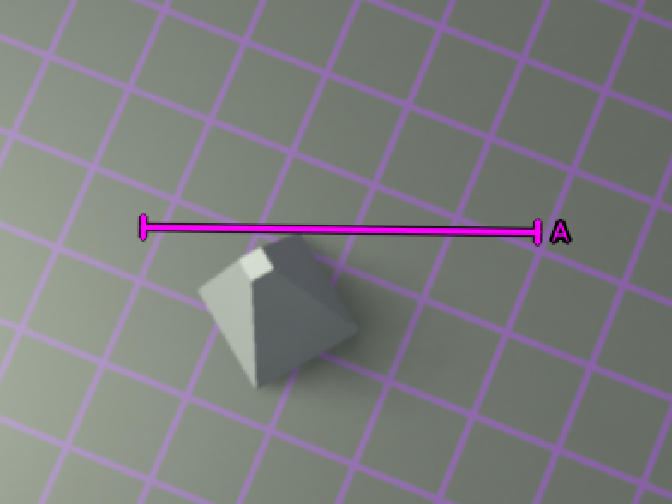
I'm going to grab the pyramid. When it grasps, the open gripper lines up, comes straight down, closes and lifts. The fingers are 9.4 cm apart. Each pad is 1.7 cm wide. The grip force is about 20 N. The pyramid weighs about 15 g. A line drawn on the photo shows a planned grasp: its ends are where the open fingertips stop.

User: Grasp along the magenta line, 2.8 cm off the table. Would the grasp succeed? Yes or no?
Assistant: No
